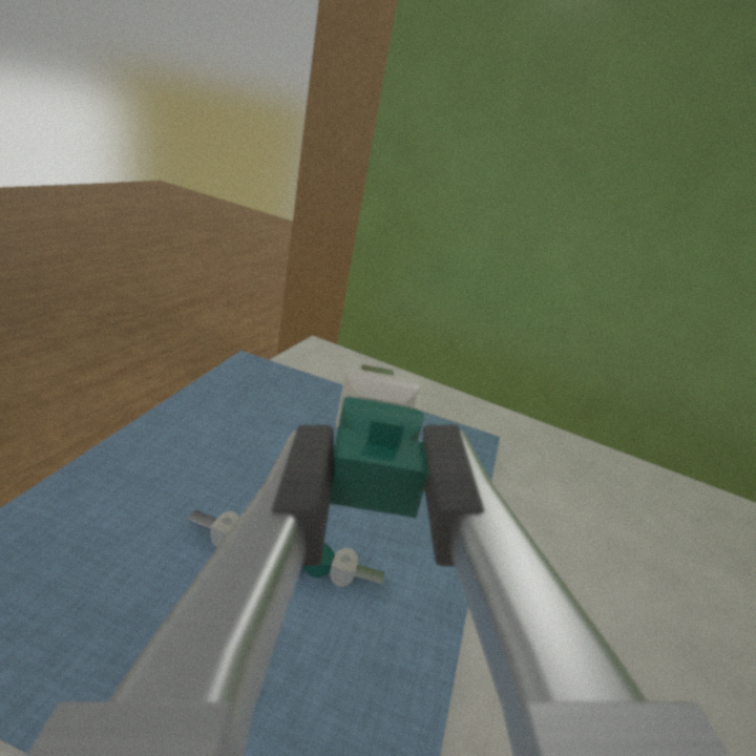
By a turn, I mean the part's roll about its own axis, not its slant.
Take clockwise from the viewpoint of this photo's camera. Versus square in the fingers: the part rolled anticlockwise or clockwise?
clockwise
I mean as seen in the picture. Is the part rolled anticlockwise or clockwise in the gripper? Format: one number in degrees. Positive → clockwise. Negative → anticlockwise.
+11.2
